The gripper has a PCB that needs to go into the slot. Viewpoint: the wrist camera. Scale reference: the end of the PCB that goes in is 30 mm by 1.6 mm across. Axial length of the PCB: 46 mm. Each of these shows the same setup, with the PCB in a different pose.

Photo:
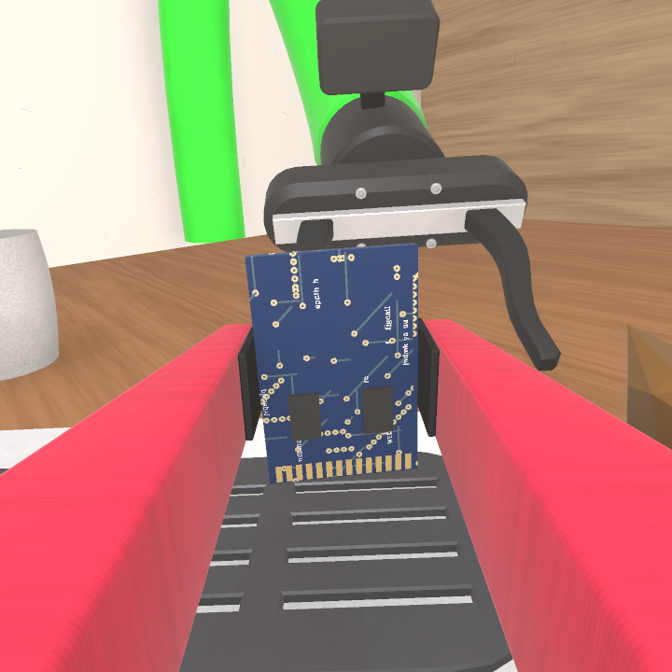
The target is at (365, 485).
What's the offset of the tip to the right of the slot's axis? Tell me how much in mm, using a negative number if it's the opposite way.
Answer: -4
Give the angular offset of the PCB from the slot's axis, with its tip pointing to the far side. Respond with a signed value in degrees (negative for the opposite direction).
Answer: 0
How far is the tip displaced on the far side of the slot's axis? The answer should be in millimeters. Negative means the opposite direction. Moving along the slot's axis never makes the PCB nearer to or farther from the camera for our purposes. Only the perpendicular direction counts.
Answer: -6
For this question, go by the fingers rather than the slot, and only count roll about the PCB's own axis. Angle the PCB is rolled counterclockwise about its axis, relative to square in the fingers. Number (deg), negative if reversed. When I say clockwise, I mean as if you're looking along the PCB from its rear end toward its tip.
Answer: +6
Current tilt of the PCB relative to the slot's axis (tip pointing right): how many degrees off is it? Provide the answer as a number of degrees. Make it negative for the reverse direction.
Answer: 0
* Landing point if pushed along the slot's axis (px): (345, 504)

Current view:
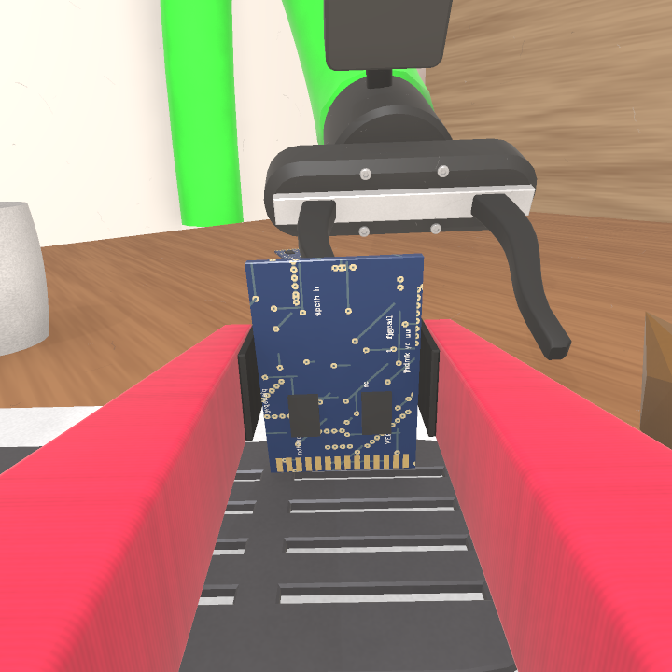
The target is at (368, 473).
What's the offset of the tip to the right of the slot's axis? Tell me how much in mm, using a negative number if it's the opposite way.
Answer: -5
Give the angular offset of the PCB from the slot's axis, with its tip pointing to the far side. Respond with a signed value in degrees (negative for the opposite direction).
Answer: +6
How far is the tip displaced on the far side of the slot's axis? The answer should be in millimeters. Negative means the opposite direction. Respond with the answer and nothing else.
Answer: +1
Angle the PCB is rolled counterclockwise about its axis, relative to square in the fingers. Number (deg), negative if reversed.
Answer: 0
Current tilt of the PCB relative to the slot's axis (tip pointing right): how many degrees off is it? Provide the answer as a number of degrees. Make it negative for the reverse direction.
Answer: +1
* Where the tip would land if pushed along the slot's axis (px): (342, 470)

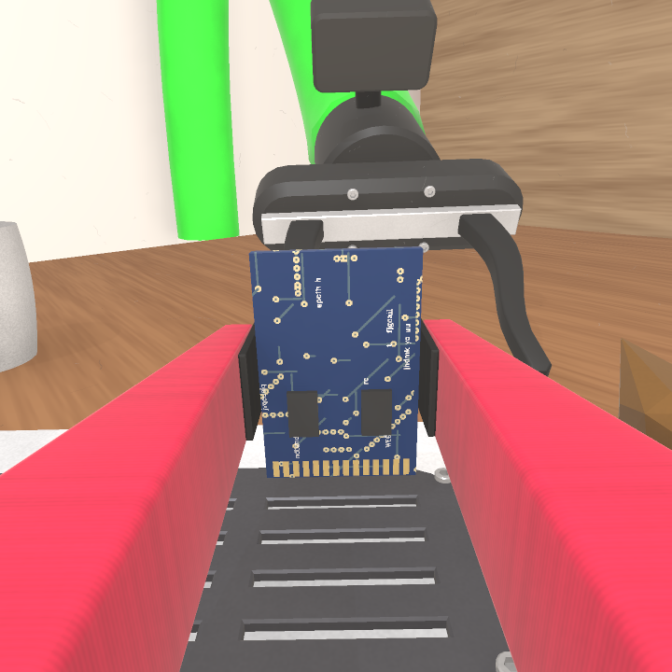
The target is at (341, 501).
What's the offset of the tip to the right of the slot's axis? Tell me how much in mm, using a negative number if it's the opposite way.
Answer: 0
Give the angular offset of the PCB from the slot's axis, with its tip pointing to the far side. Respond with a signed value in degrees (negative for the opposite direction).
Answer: 0
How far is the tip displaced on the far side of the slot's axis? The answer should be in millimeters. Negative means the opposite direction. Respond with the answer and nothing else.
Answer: 0
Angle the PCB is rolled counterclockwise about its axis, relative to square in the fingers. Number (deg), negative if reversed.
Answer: 0
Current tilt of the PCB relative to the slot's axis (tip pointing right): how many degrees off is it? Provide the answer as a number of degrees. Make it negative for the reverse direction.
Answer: 0
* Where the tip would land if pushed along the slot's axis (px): (341, 501)

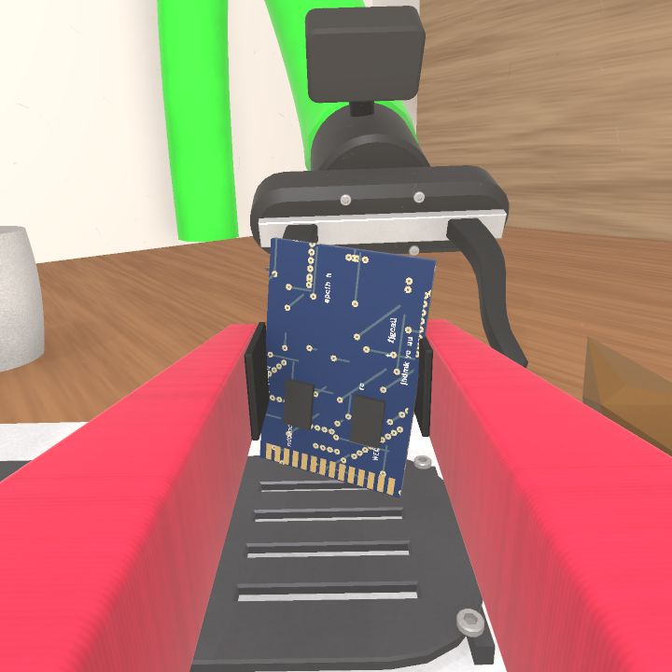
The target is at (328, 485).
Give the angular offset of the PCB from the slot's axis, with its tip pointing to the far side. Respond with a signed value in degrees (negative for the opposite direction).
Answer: -1
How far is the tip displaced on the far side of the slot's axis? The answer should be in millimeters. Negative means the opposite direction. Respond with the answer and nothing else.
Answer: -10
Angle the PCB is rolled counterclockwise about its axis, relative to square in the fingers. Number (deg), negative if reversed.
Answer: -20
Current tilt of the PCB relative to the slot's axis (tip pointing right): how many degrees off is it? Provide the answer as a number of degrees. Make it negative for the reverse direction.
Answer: -7
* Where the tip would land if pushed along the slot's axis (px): (329, 516)

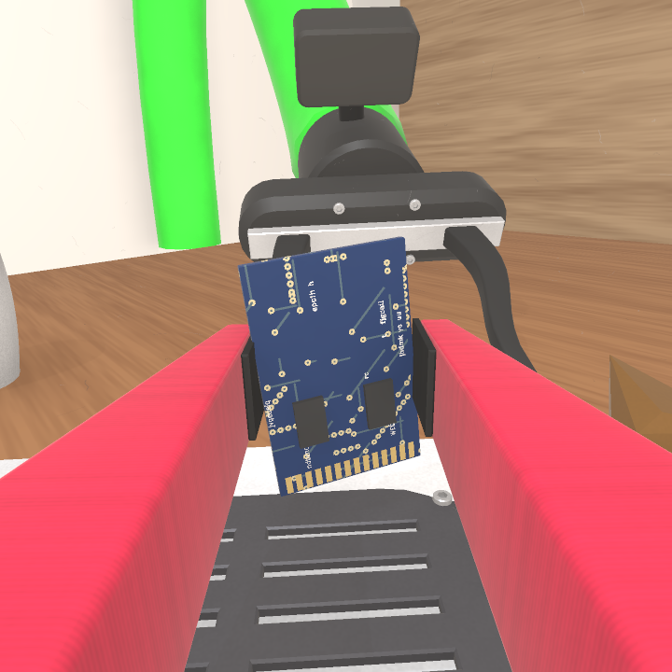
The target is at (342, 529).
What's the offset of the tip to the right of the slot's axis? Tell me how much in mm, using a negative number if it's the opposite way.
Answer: +2
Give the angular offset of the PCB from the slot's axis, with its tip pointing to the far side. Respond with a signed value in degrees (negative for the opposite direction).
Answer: +1
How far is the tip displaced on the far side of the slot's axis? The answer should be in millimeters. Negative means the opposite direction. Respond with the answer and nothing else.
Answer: +2
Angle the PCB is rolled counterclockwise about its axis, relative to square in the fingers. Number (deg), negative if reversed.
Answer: +17
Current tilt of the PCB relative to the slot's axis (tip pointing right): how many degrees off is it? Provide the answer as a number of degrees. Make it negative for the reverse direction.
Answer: +5
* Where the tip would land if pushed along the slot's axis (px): (353, 522)

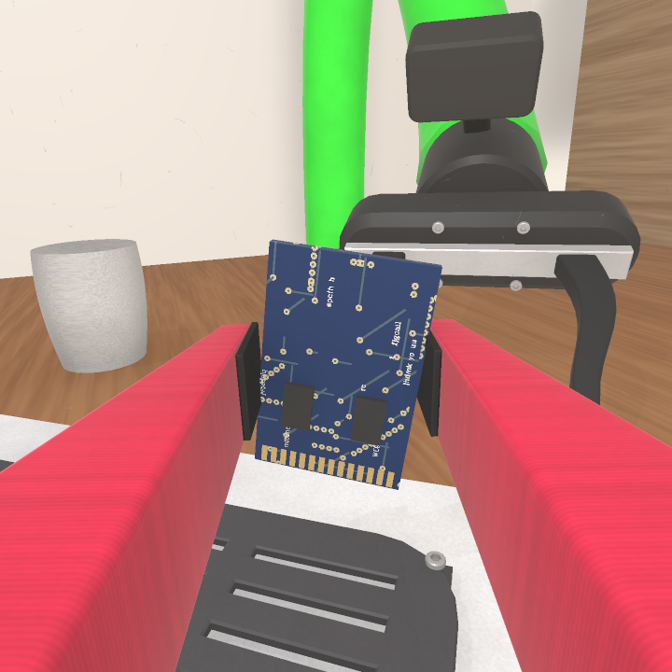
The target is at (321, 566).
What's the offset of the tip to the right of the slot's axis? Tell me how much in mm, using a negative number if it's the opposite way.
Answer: +2
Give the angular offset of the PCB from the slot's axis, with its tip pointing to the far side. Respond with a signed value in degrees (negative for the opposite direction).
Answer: +3
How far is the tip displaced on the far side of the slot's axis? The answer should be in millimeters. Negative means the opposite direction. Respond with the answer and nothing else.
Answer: +4
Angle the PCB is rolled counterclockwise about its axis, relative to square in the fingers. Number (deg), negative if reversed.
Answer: -11
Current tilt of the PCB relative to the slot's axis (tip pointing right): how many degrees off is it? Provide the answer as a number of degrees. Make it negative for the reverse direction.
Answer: -8
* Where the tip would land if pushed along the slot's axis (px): (328, 549)

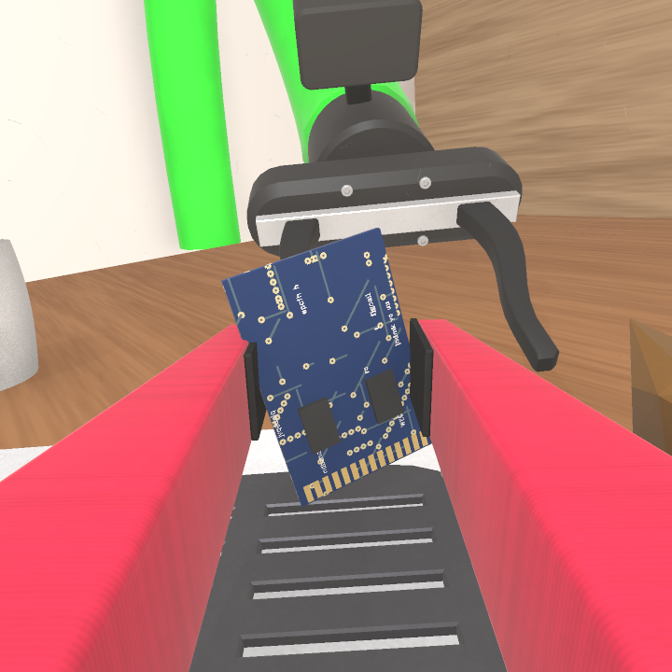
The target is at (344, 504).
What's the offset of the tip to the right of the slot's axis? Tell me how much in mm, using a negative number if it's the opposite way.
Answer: +5
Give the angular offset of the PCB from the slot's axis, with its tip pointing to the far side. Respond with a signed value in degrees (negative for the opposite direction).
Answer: -1
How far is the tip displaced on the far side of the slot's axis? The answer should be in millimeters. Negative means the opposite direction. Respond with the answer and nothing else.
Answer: +3
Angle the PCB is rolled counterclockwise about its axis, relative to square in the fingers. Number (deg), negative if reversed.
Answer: +21
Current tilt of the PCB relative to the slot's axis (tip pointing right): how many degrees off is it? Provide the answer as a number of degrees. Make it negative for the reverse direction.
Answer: +11
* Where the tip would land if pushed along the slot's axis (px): (370, 492)

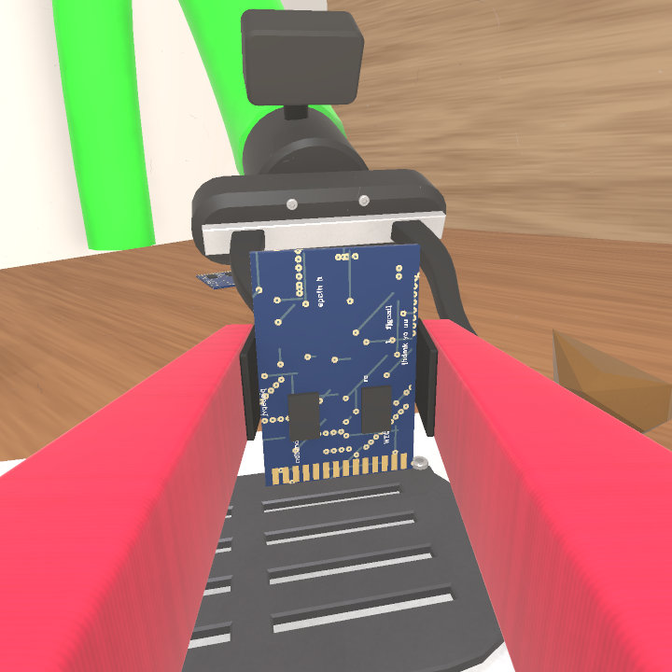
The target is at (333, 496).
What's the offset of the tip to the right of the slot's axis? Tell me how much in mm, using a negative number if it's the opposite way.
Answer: +1
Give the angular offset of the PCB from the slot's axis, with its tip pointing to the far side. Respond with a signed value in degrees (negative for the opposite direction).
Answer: -1
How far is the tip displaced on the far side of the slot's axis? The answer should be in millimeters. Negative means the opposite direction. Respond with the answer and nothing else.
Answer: -7
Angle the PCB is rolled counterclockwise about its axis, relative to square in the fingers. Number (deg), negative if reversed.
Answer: +10
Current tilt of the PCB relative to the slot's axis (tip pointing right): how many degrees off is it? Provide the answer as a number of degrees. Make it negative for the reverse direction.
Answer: 0
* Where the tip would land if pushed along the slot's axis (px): (341, 519)
